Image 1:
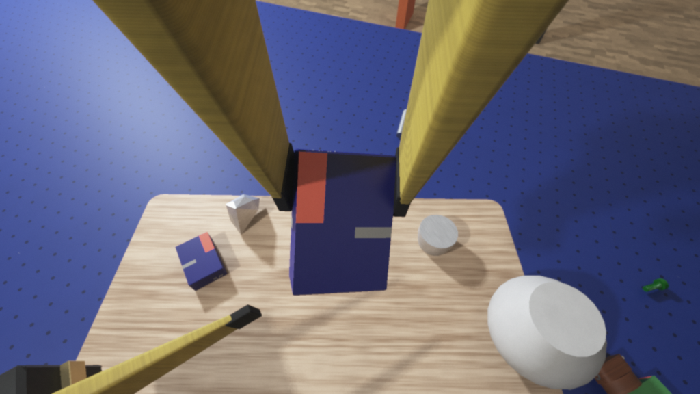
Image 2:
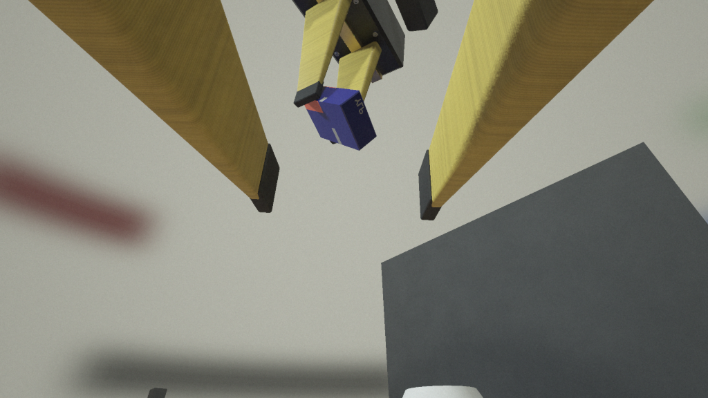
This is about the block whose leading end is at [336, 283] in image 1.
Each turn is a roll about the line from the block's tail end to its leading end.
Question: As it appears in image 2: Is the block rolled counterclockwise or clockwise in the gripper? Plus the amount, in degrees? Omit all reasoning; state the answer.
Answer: 17° clockwise
